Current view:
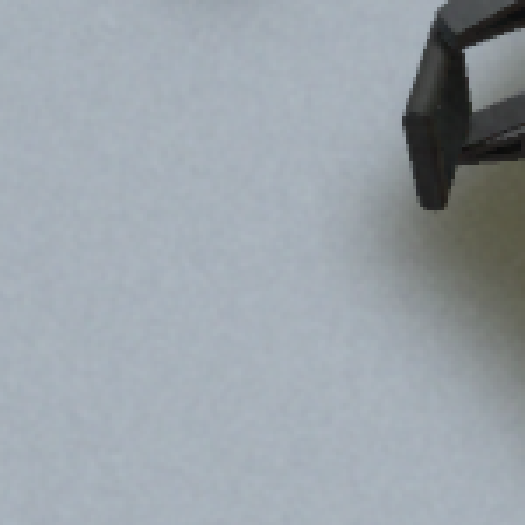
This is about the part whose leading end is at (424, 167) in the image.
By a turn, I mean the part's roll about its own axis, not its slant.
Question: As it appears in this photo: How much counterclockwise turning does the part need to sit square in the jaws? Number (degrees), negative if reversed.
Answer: -8.2
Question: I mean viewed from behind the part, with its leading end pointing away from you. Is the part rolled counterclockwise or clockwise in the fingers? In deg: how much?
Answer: clockwise, 8.2°
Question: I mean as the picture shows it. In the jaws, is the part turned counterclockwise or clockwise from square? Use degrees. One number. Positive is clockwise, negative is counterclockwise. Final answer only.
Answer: -8.2
